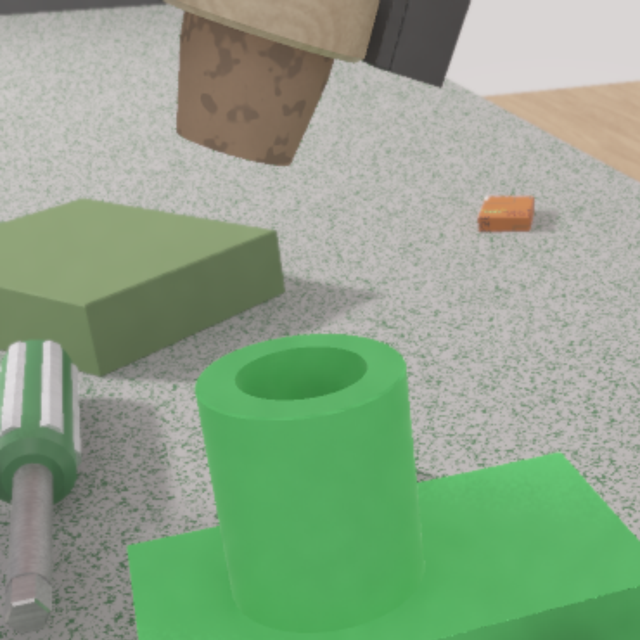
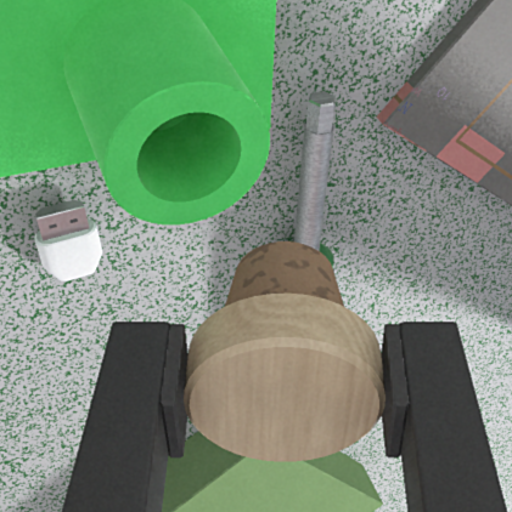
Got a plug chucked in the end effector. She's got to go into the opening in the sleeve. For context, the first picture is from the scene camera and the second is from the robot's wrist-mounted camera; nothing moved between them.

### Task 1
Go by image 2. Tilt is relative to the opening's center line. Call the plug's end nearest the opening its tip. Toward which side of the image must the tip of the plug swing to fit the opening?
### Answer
Left

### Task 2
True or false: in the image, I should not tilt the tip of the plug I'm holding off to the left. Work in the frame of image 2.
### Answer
False

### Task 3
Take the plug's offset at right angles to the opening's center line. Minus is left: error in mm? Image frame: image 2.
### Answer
5.2 mm

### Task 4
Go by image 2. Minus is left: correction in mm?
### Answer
-5.2 mm

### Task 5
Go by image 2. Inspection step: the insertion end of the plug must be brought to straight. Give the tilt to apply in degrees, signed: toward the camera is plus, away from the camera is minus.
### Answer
7.6°

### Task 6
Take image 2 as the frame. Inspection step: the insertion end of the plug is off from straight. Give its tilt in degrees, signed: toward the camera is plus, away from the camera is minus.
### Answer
-7.6°

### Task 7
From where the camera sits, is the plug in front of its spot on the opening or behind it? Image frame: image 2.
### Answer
behind

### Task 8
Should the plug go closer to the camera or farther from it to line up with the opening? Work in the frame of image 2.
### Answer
Closer
